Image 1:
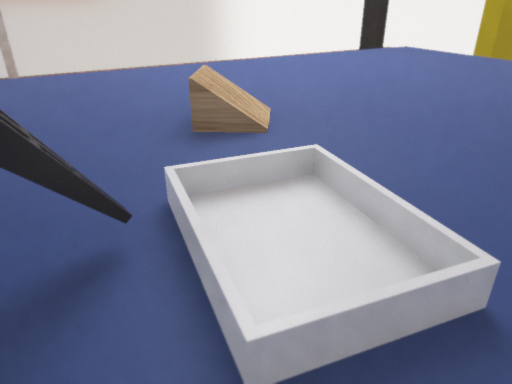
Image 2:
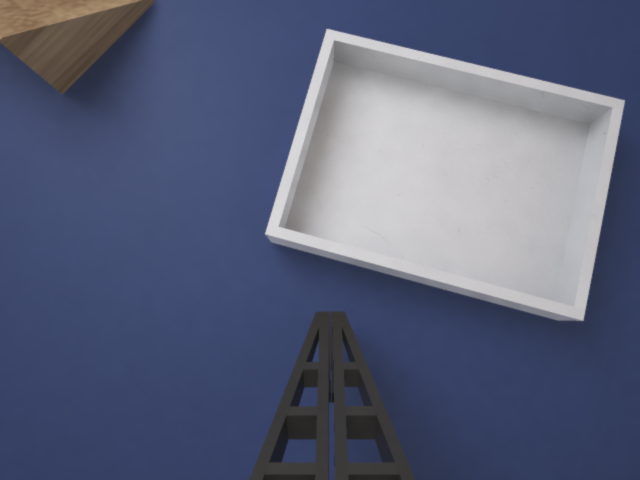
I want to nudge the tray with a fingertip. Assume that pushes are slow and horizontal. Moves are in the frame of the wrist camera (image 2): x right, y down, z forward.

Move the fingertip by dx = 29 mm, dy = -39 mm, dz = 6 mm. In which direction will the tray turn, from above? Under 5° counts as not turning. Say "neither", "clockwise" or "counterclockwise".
neither

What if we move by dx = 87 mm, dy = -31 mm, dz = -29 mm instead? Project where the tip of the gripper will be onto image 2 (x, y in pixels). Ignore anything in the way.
(612, 232)
